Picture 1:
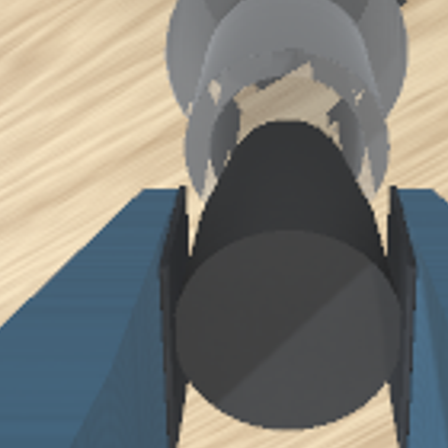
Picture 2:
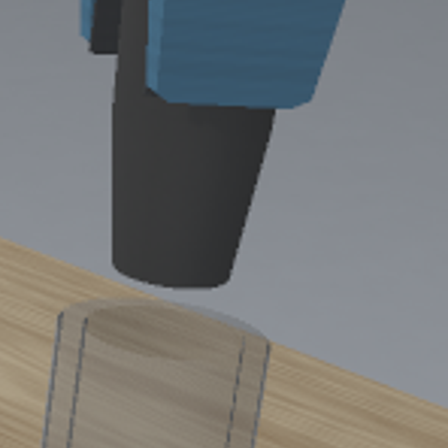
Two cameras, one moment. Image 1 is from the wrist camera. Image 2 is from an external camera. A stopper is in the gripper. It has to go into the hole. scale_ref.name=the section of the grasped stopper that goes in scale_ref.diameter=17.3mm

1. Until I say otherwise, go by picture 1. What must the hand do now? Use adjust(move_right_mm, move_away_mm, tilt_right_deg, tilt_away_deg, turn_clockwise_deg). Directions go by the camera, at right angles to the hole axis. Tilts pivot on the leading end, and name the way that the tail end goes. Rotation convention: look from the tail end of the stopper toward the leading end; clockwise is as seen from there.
adjust(0.0, -0.2, 0, 0, 0)
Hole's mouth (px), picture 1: (287, 150)
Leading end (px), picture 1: (287, 175)
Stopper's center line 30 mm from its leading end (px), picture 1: (288, 308)
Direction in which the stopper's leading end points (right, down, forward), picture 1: [0.00, -0.38, 0.92]
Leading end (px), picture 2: (170, 270)
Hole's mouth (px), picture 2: (163, 332)
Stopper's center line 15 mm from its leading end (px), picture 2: (189, 137)
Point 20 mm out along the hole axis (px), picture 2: (189, 157)
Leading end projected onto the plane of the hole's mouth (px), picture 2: (162, 332)
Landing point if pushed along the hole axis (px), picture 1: (287, 152)

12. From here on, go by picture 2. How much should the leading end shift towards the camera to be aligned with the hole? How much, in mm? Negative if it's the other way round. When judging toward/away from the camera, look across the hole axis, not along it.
-0.1
